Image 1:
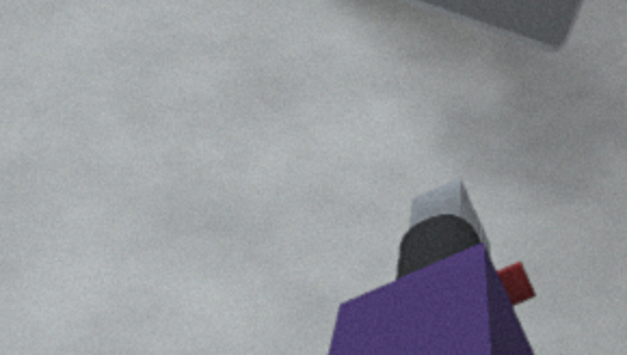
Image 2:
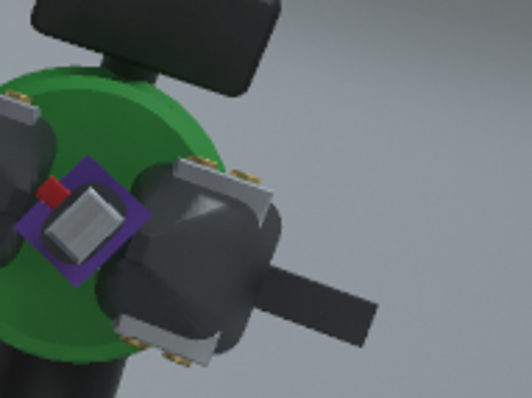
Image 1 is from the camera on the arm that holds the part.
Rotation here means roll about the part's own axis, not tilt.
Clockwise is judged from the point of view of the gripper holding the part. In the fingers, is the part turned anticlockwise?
yes

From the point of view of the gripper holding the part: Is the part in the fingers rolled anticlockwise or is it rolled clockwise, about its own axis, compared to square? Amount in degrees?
anticlockwise, 24°

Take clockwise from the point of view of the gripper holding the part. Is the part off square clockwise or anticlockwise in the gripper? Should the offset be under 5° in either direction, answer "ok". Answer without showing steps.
anticlockwise
